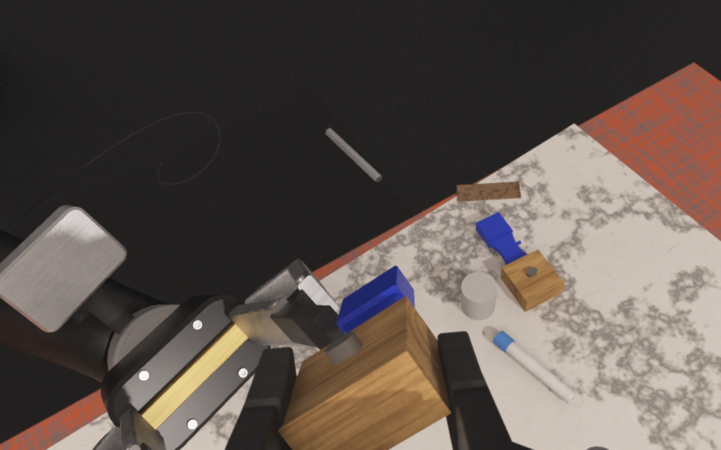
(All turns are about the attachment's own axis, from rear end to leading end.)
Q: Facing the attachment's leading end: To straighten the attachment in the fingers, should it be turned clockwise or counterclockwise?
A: Counterclockwise
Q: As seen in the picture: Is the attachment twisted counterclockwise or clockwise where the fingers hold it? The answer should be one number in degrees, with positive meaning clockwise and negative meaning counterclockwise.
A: -28.9
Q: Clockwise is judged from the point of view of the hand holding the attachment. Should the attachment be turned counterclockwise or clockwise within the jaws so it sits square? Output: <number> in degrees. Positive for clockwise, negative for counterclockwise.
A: 28.9
